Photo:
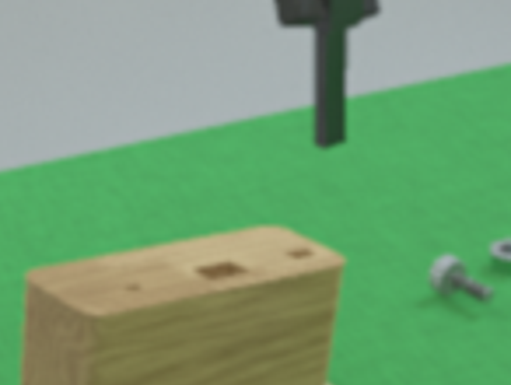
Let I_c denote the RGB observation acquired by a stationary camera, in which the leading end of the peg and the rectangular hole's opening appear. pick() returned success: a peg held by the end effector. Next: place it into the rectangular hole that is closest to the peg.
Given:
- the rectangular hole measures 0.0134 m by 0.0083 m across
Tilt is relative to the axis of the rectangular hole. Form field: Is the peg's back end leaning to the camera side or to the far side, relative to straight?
The back end leans 7° to the camera side.
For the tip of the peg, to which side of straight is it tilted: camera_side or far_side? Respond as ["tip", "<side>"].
["tip", "far_side"]
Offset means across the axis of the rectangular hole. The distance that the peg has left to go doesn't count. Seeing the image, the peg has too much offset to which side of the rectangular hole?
The right
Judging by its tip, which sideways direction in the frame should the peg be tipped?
Left
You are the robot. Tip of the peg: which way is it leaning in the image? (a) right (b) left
a
